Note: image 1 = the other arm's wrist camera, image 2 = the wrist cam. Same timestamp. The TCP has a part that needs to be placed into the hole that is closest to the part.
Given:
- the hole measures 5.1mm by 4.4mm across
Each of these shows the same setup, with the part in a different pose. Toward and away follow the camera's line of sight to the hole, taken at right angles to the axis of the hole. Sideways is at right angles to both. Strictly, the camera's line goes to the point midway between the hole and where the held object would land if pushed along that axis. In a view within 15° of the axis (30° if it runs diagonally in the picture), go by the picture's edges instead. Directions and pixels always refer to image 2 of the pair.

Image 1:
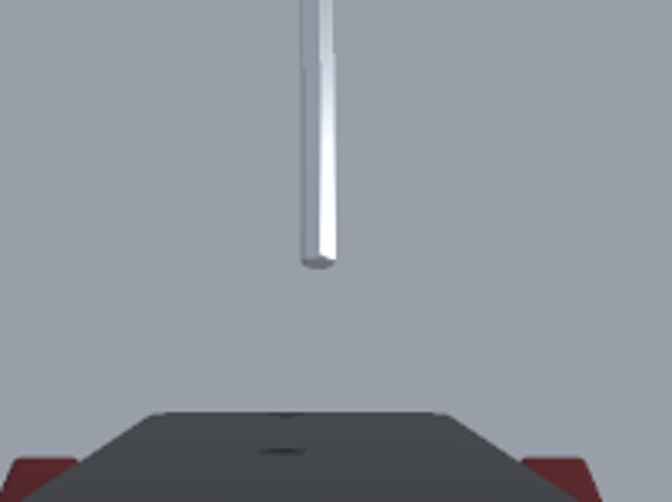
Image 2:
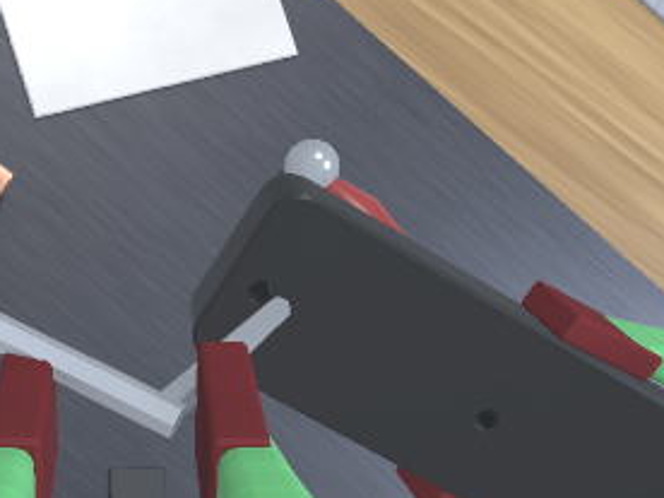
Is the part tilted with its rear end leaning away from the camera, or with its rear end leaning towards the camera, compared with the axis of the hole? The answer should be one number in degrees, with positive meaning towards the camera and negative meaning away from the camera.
16
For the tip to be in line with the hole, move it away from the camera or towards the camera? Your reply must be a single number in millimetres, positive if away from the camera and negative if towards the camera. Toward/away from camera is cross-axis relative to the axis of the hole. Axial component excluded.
3.4
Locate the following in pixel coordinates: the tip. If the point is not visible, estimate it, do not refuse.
[278, 308]

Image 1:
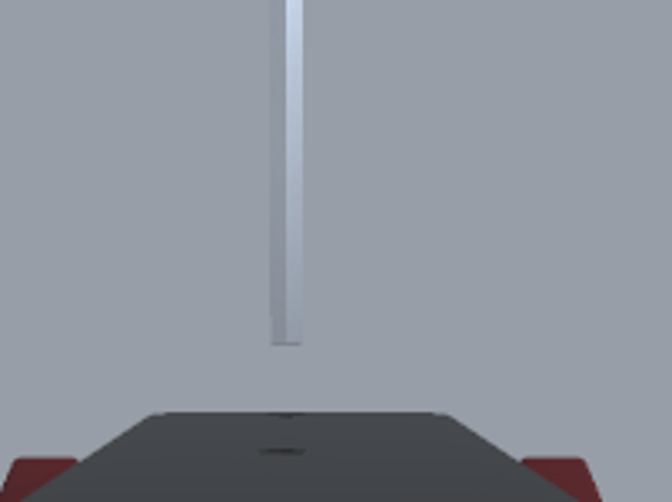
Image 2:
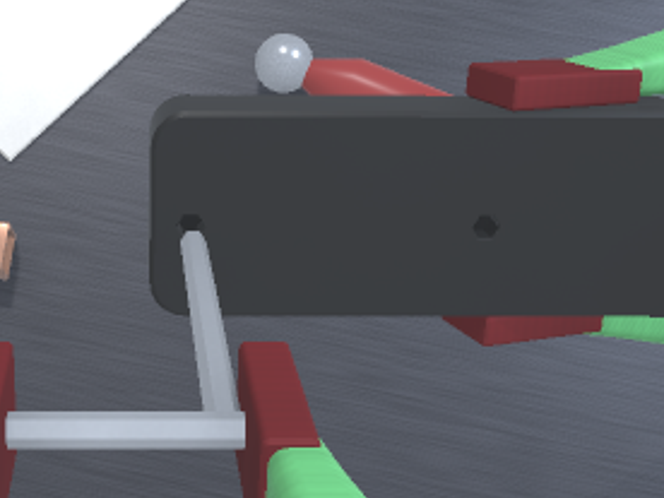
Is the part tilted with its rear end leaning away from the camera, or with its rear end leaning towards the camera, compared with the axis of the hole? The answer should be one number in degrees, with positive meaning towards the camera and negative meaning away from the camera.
0
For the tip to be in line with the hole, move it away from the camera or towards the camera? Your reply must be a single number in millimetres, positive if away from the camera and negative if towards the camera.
0.0
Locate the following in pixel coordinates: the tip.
[193, 241]

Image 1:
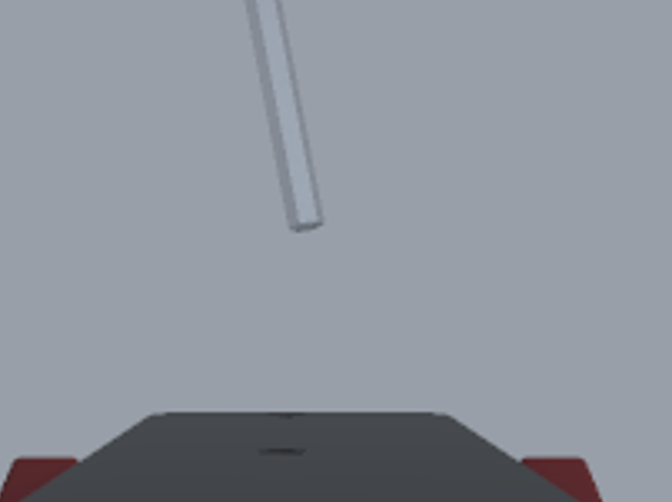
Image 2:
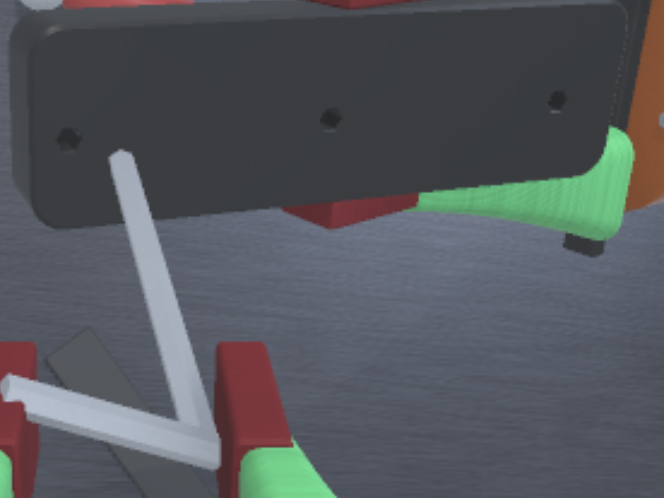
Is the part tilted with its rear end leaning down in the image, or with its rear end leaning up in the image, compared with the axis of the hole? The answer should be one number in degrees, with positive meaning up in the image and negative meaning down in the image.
-11
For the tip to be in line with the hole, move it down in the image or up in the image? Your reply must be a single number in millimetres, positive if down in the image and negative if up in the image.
2.6
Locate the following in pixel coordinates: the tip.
[121, 160]

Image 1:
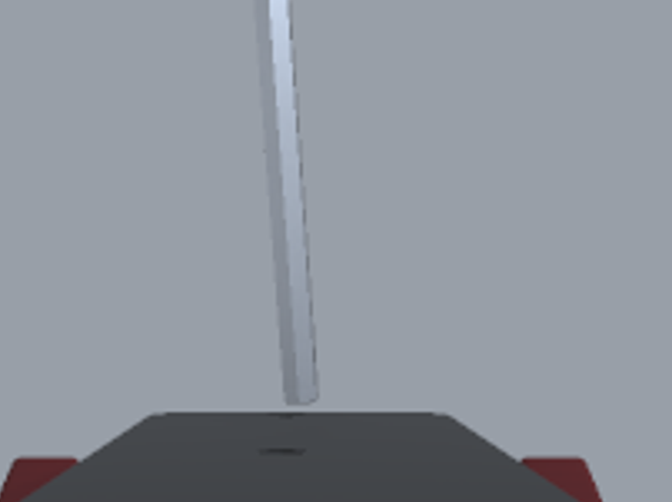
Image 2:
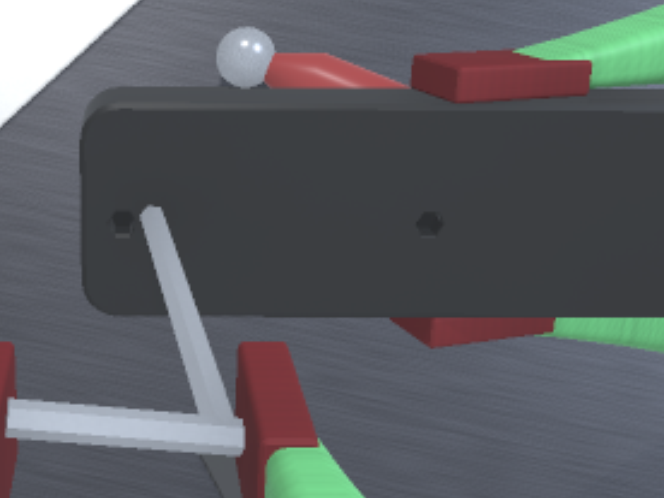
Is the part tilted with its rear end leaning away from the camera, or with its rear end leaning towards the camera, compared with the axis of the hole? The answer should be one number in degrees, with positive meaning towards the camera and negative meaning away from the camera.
-4
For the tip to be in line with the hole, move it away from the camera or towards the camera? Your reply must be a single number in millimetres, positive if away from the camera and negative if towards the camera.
1.8
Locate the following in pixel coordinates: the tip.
[152, 216]

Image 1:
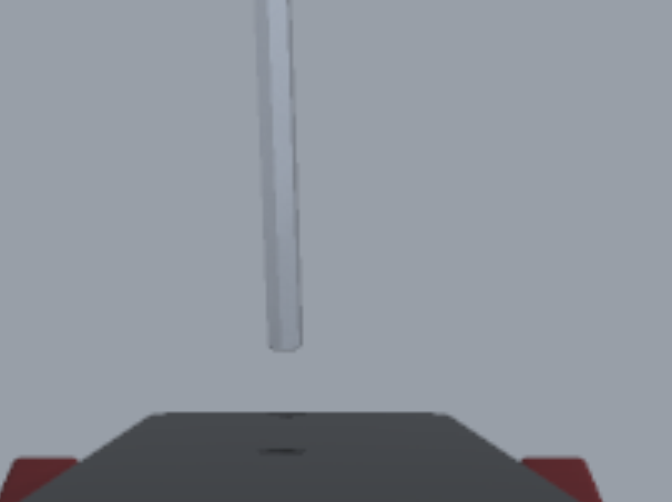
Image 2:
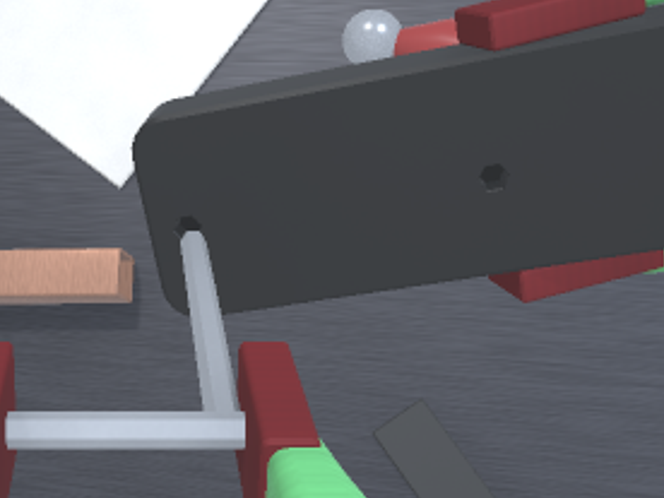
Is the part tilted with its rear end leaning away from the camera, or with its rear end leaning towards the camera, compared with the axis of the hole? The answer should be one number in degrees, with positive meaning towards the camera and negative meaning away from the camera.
4
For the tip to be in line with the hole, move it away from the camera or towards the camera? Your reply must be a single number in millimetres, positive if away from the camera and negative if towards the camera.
1.2
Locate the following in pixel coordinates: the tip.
[193, 241]

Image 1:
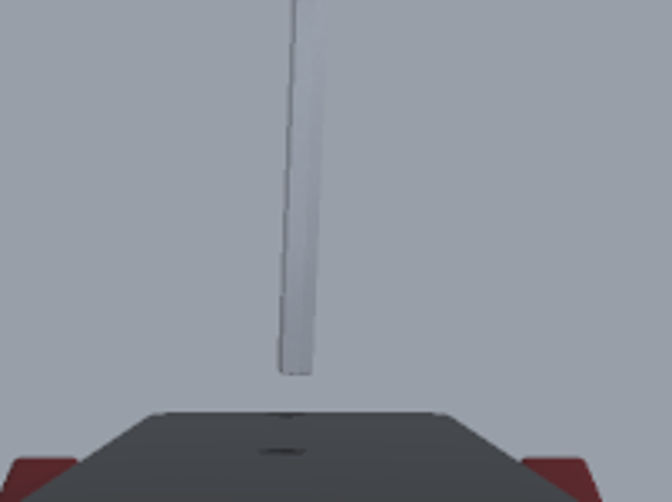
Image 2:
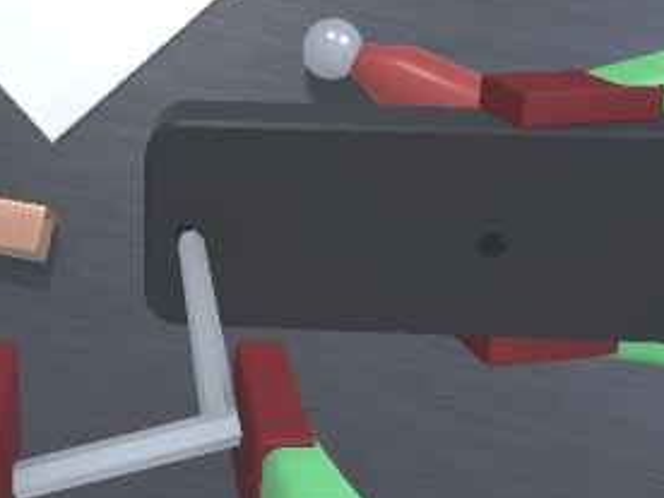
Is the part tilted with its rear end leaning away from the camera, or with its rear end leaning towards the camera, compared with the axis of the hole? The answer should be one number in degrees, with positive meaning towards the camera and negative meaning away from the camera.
3
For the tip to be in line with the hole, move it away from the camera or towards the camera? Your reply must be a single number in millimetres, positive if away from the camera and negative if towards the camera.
1.2
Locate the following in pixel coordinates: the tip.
[190, 241]
